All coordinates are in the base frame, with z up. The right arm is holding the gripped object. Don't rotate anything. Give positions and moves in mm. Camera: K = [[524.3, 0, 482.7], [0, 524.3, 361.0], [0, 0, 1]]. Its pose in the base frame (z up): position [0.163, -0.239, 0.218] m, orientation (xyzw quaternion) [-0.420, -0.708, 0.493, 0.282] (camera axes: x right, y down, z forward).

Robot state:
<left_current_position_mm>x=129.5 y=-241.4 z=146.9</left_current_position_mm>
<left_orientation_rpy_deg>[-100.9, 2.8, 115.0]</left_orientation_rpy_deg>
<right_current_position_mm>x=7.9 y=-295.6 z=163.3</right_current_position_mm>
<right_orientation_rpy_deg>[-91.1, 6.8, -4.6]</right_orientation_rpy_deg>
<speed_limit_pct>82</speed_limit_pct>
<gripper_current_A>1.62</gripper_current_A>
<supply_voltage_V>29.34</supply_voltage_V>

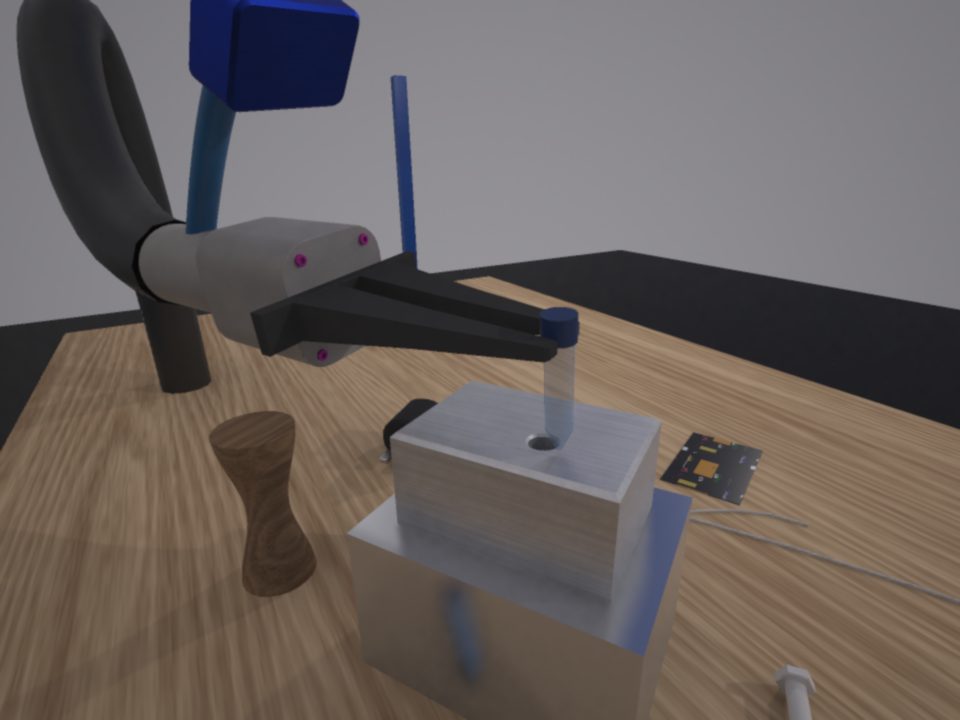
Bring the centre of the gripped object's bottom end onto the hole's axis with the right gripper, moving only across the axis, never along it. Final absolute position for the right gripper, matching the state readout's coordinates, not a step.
x=3.1 y=-304.0 z=163.3
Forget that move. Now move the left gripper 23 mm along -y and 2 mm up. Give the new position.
x=129.5 y=-264.4 z=148.9
